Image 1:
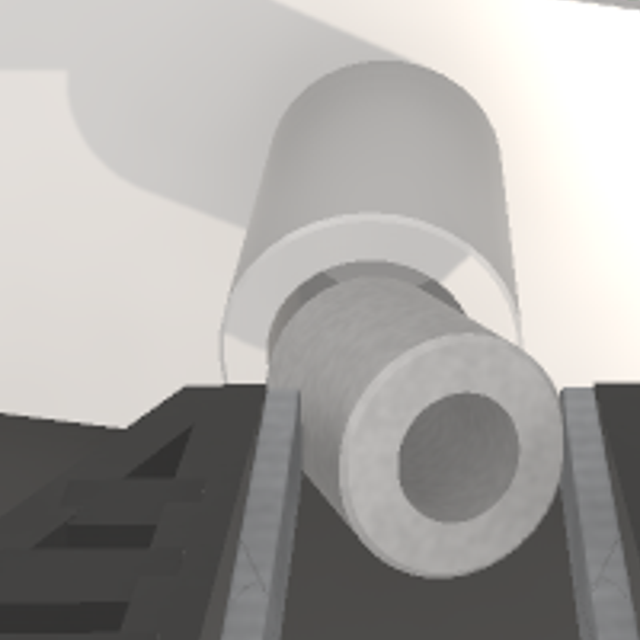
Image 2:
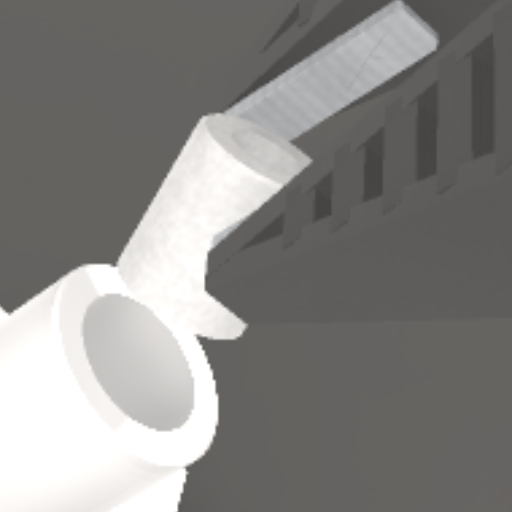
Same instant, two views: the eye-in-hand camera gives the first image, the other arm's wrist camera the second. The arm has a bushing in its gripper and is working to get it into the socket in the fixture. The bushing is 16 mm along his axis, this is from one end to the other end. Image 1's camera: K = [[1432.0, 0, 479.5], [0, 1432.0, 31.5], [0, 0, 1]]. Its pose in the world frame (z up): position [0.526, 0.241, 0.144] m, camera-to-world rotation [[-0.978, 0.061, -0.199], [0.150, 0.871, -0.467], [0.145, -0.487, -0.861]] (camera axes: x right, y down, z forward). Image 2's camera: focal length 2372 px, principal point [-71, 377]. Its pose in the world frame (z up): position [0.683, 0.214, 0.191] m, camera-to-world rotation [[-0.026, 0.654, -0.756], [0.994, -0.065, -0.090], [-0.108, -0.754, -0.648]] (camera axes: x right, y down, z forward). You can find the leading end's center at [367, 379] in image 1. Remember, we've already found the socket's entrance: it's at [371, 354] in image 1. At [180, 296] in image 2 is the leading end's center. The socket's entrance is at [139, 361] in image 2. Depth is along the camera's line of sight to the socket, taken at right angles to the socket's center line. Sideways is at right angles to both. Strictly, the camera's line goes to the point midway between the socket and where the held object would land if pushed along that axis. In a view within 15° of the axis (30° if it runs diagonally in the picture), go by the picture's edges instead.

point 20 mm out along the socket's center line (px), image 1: [357, 541]
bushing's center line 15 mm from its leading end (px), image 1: [455, 454]
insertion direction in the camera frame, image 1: [-0.03, -0.31, 0.95]
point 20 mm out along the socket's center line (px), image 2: [297, 260]
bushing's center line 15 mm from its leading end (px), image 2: [263, 158]
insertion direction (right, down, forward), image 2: [-0.63, 0.44, 0.64]
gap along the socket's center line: 0.0090 m
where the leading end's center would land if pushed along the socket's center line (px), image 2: [112, 341]
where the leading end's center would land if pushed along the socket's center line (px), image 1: [372, 308]
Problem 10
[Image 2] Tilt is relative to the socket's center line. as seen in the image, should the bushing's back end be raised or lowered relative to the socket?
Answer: it should be lowered.
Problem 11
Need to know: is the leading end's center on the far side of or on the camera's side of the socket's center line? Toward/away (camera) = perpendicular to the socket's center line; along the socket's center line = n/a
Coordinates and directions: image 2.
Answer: camera's side
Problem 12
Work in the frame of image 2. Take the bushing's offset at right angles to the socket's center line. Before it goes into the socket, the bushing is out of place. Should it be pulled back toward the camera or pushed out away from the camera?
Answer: Pushed out
